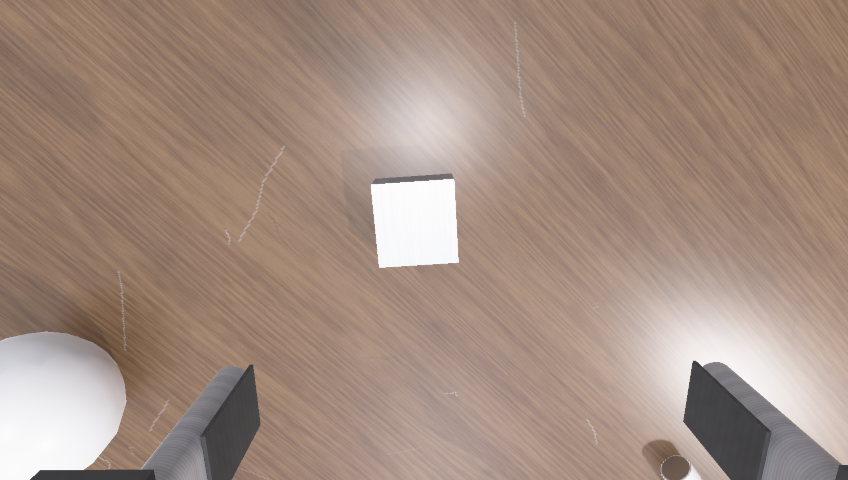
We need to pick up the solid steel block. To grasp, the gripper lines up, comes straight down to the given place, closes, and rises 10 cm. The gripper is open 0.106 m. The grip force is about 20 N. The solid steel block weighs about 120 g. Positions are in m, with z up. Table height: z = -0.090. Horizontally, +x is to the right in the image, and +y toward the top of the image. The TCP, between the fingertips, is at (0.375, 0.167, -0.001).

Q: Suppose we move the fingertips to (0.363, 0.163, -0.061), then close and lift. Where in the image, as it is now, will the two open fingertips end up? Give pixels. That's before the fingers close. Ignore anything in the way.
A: (281, 309) and (566, 306)

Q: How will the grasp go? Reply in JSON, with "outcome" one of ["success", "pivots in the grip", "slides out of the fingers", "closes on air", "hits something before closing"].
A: {"outcome": "closes on air"}

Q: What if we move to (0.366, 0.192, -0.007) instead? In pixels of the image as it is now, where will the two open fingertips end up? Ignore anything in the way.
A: (217, 289) and (650, 284)

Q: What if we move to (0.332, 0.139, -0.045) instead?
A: (187, 388) and (486, 385)

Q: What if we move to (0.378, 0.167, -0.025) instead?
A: (293, 348) and (653, 345)

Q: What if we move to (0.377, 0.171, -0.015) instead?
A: (278, 351) and (668, 347)
